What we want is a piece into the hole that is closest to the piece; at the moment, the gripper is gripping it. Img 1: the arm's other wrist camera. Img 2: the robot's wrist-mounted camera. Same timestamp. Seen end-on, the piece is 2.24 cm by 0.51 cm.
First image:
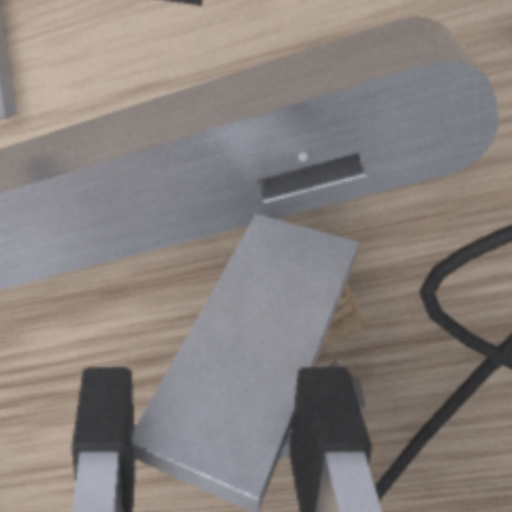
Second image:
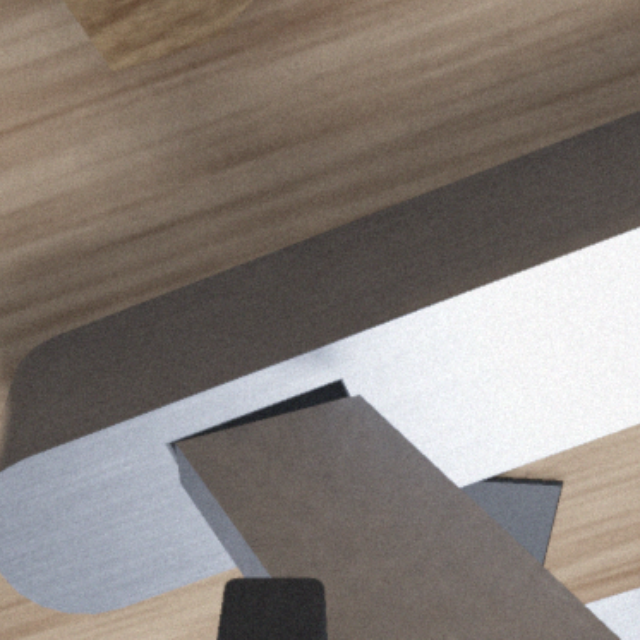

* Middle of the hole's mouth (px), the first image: (310, 178)
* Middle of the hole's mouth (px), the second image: (263, 430)
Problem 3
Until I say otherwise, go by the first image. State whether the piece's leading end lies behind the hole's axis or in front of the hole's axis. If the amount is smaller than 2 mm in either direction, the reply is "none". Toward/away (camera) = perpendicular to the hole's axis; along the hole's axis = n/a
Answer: Behind
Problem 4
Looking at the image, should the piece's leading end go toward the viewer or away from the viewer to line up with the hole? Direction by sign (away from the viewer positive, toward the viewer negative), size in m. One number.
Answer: -0.0070
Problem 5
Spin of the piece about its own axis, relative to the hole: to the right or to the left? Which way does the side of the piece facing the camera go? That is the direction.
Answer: Right
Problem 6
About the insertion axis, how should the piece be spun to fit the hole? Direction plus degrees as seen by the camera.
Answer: CCW 20°
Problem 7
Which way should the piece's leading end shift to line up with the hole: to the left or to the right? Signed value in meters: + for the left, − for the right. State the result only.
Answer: -0.0029
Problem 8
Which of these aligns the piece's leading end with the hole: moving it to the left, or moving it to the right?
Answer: Right
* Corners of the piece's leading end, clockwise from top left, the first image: (256, 213), (358, 241), (355, 258), (255, 230)
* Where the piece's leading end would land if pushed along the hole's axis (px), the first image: (301, 206)
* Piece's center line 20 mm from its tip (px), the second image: (342, 519)
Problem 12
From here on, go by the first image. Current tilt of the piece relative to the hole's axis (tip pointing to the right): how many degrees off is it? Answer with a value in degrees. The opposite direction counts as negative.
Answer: 22
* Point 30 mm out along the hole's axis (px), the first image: (324, 260)
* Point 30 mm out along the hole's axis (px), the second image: (264, 602)
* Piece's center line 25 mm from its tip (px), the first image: (265, 319)
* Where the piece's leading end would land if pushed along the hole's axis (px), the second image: (270, 379)
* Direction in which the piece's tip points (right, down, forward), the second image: [-0.42, -0.28, 0.86]
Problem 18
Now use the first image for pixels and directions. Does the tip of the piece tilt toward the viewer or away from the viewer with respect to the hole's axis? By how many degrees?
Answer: Toward, 4°
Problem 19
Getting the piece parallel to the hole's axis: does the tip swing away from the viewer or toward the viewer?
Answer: Away
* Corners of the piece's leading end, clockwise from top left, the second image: (174, 442), (359, 393), (362, 432), (179, 482)
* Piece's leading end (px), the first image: (305, 235)
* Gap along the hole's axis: 0.0116 m
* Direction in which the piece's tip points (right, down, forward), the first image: [0.45, -0.60, 0.66]
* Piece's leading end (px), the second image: (271, 437)
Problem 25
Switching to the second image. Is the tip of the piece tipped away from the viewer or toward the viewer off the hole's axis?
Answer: Away
